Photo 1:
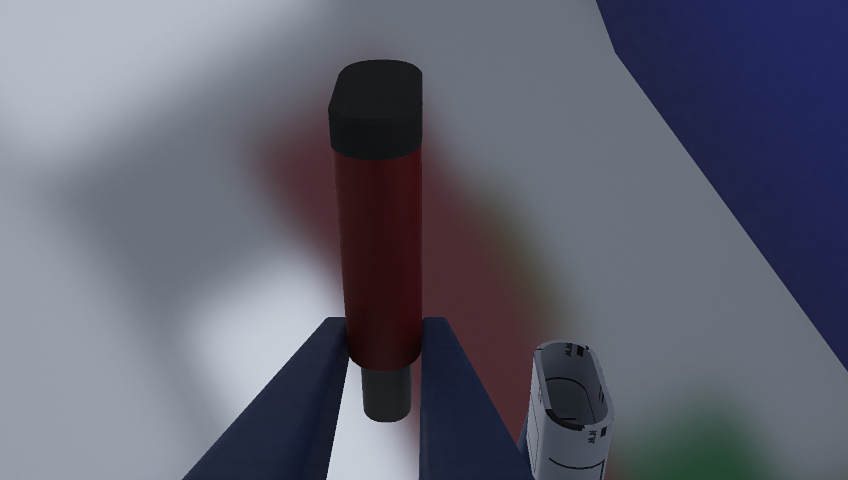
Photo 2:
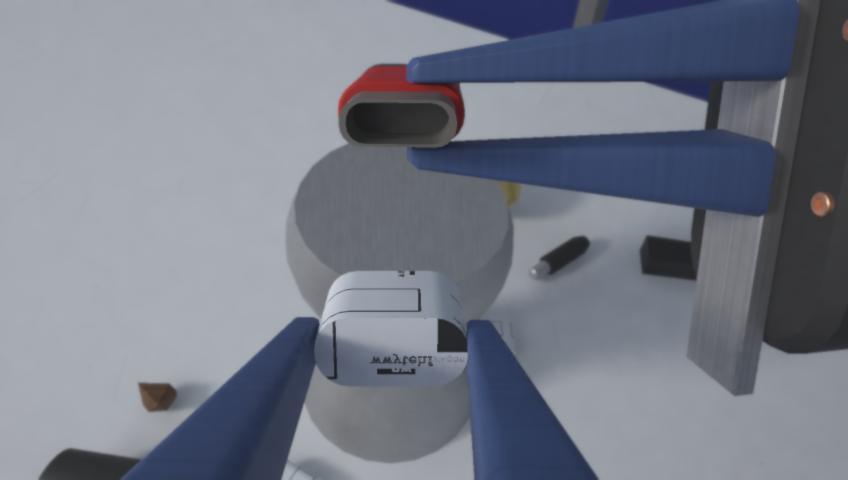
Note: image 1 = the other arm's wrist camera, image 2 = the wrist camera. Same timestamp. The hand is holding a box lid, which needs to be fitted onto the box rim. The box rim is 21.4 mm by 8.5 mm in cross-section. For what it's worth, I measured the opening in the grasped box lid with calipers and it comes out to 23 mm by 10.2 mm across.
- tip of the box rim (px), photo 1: (389, 379)
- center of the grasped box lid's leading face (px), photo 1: (572, 380)
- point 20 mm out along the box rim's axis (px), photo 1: (391, 454)
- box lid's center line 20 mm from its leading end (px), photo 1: (562, 457)
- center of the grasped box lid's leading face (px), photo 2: (394, 300)
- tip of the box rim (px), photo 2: (397, 123)
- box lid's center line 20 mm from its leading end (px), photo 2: (391, 347)
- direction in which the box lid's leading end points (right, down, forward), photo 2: [-0.02, -0.31, 0.95]
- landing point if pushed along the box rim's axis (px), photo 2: (394, 299)
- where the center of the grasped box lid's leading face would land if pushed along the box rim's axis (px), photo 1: (572, 377)
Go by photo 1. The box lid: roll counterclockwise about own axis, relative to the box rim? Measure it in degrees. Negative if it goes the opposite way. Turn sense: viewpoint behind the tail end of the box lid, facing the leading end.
0
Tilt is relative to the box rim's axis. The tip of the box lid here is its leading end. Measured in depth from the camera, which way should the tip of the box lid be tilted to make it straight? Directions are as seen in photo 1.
Toward the camera
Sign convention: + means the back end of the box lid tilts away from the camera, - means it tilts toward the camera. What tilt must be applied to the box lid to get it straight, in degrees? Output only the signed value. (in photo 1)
+2
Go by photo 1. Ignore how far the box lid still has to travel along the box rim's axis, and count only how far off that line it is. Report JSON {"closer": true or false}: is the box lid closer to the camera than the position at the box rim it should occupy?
{"closer": false}
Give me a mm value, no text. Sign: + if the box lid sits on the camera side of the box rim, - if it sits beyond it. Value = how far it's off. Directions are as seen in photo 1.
-4.1
